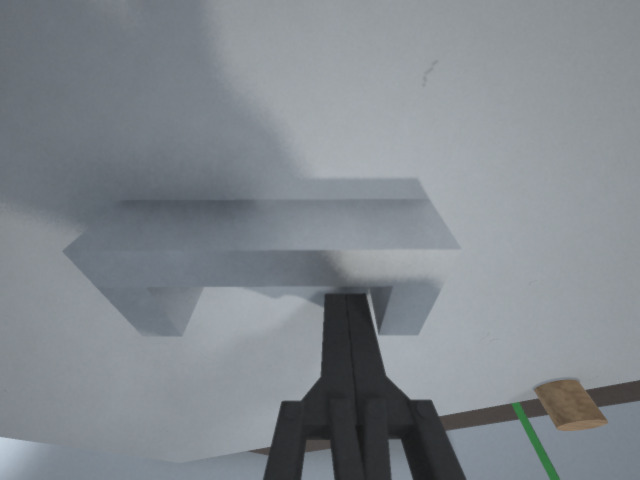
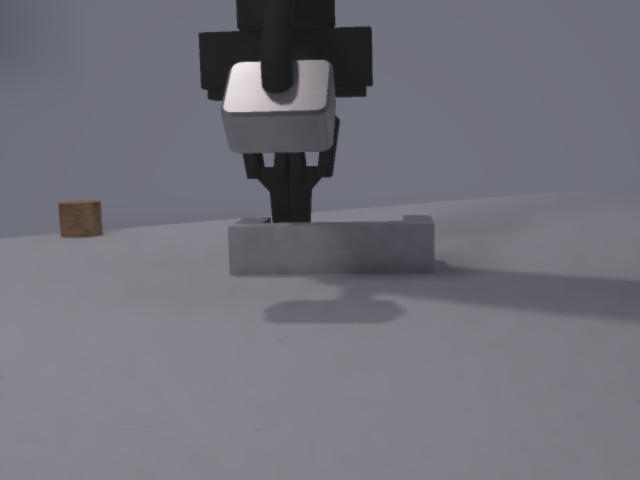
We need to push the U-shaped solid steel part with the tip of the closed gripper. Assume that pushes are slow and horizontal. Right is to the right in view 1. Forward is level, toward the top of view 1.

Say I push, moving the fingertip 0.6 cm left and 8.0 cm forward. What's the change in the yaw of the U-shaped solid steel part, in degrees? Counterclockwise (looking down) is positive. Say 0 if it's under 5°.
40

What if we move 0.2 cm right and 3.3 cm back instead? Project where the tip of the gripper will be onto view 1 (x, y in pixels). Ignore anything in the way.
(343, 340)
